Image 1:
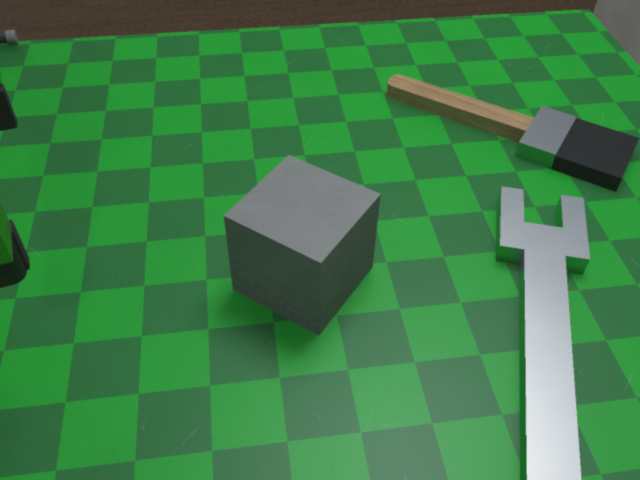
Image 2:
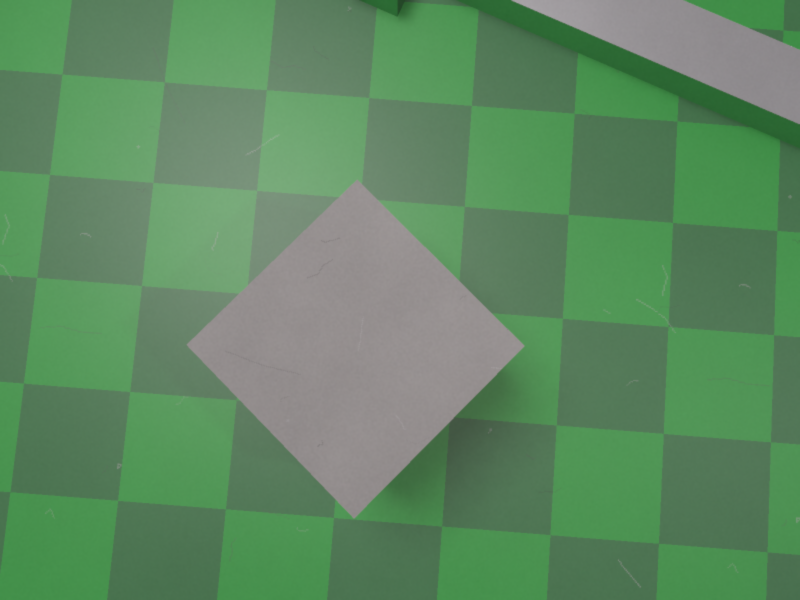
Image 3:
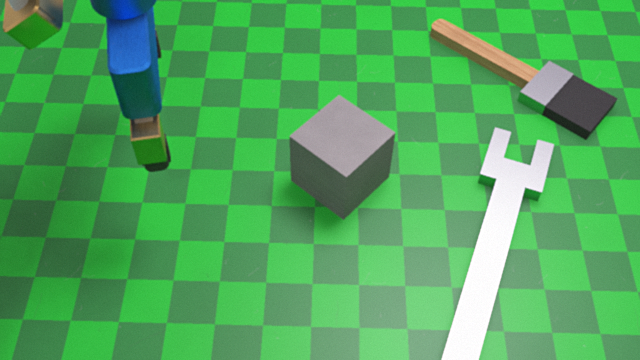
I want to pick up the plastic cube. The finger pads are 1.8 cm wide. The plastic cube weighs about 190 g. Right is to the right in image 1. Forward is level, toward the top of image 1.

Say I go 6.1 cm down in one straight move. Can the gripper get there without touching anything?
Yes
